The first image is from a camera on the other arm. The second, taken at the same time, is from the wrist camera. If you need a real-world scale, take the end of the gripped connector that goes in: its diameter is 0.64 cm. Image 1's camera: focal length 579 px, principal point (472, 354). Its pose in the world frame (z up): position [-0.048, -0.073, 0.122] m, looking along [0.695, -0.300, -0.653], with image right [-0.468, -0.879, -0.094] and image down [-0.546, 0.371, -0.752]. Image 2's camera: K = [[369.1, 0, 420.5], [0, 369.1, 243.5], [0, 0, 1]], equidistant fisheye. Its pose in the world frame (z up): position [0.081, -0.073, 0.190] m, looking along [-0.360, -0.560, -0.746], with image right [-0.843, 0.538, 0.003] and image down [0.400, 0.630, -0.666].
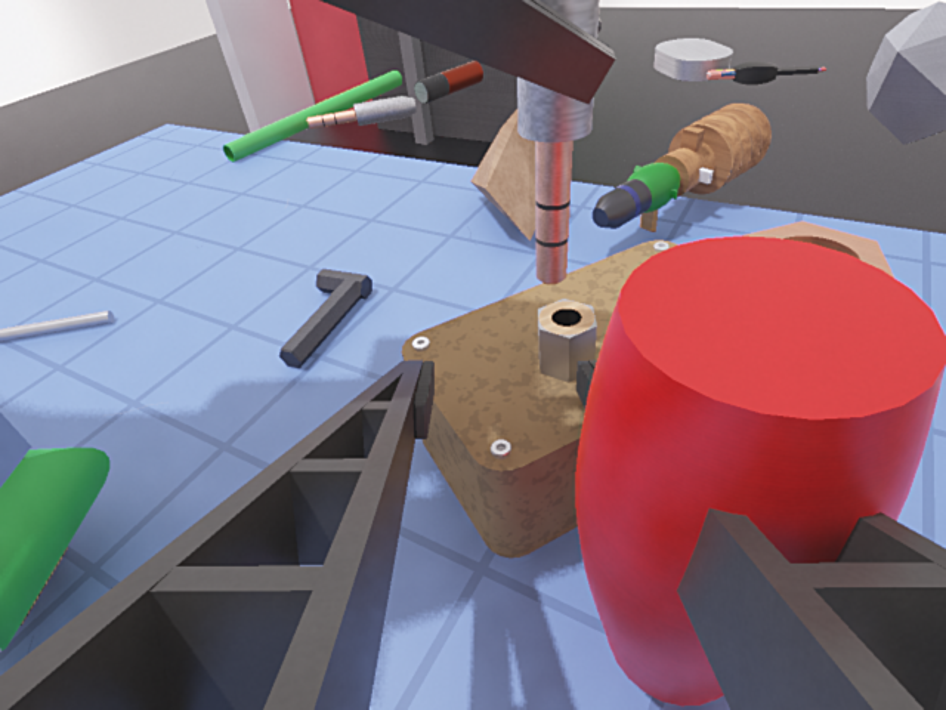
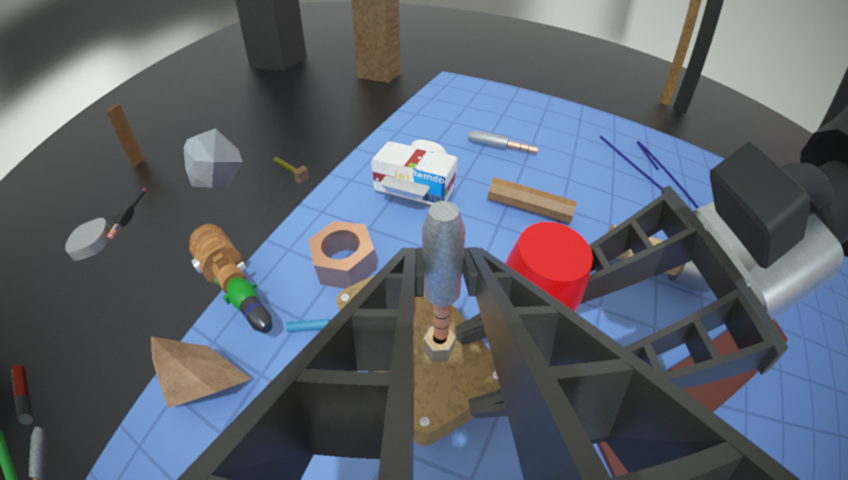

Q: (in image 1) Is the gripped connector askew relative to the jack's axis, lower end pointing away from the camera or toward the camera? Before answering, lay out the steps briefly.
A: If it were straight, the gripped connector would be seen about 56° from end-on
It's seen about 58° from end-on
Its upper end leans 58 - 56 = 2° away from the camera, so its lower end points toward the camera
So: Toward
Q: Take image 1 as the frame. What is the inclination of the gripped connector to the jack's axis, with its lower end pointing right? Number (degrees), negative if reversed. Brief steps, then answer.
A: Lower end at (551, 279)
30 mm back along its center line: (554, 129)
If it were straight, that would be at (550, 132)
The difference has a component of 4.5 px right
At about 5.89 px/mm, that's 4.5 / 5.89 = 0.8 mm
Its upper end leans asin(0.8 / 30) = 2° that way, so its lower end points left
So: -2
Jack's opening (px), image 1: (566, 317)
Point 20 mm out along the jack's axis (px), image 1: (567, 235)
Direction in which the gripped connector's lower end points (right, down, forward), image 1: [0.06, 0.77, 0.63]
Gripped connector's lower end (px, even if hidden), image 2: (441, 333)
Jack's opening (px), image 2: (439, 337)
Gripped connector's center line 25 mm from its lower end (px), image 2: (442, 299)
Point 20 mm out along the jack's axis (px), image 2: (442, 314)
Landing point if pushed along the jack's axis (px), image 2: (440, 344)
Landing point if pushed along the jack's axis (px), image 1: (551, 317)
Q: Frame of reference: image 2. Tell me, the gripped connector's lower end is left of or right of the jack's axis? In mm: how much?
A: Right, 0.4 mm
